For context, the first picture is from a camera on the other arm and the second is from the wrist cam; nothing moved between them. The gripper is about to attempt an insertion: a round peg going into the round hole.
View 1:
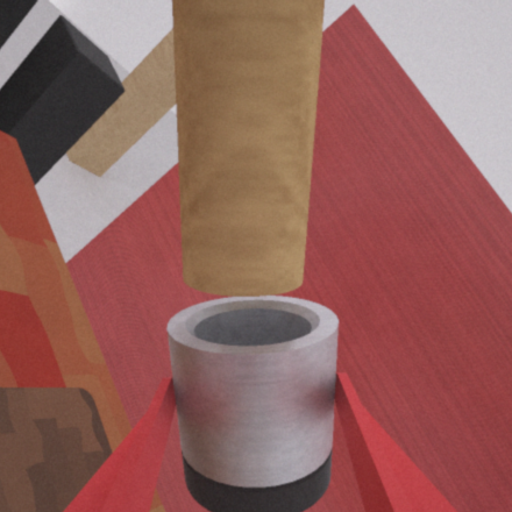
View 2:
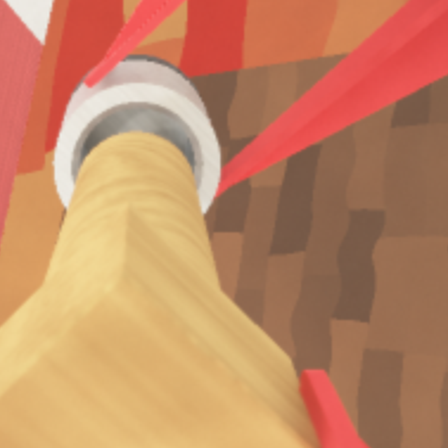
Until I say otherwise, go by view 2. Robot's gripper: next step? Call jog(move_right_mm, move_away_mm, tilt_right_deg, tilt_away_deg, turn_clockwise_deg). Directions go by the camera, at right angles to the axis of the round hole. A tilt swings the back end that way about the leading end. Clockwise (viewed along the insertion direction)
jog(0.7, -3.2, 1, 4, 0)
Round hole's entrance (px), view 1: [252, 319]
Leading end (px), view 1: [242, 277]
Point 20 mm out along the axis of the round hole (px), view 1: [249, 241]
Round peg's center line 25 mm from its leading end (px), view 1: [244, 171]
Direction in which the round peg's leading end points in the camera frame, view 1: [-0.02, 0.91, 0.42]
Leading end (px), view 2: [135, 192]
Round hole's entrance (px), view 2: [137, 168]
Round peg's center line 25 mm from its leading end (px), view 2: [134, 218]
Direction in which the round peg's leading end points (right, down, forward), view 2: [0.04, -0.39, 0.92]
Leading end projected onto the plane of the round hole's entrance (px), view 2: [135, 180]
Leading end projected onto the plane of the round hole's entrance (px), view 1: [244, 316]
